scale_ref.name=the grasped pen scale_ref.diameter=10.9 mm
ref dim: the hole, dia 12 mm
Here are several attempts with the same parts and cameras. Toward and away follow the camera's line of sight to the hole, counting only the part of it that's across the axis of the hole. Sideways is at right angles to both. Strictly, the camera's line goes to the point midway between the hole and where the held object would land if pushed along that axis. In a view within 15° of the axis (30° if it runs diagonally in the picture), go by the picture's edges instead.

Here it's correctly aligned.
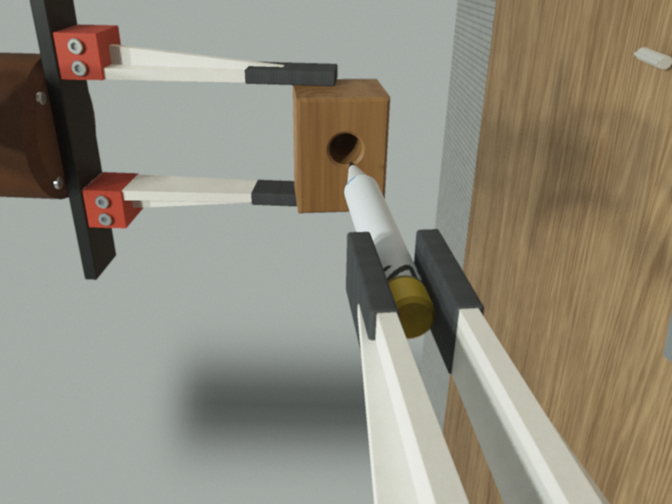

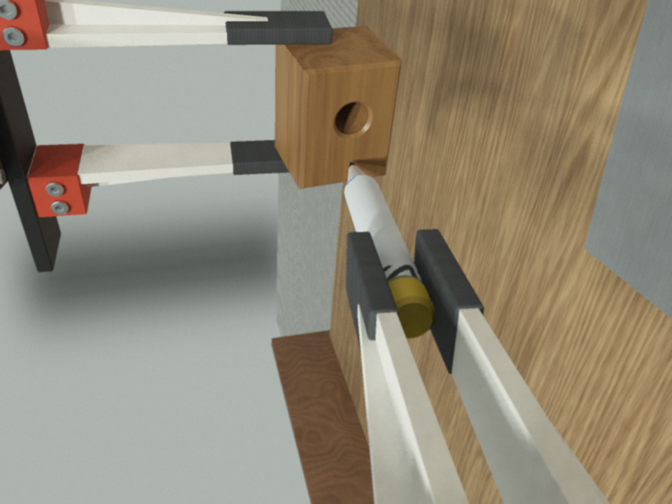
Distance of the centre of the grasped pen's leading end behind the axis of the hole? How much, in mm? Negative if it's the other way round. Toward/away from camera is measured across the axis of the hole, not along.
12.3

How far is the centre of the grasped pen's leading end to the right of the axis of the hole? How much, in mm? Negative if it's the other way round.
-9.3

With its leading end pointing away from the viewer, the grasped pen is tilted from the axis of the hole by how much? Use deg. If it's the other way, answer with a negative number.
20

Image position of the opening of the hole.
(353, 120)

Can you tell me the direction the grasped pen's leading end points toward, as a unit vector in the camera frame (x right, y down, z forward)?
[-0.11, -0.46, 0.88]
